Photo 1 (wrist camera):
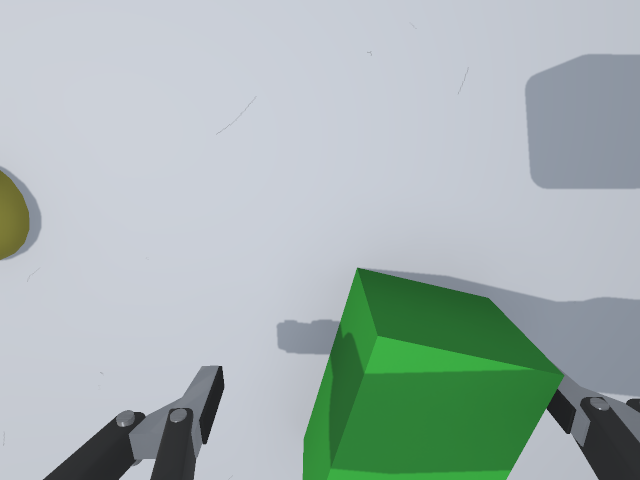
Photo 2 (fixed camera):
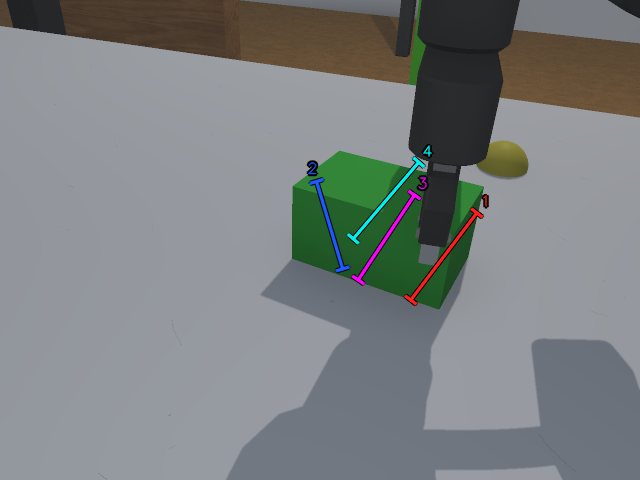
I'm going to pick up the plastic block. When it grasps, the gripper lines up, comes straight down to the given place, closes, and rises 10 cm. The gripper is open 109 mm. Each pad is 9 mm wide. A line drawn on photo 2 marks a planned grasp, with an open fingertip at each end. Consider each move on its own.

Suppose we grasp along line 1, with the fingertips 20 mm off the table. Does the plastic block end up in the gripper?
Yes

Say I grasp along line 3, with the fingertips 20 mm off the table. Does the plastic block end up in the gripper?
Yes.

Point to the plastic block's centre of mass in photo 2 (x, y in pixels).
(385, 223)
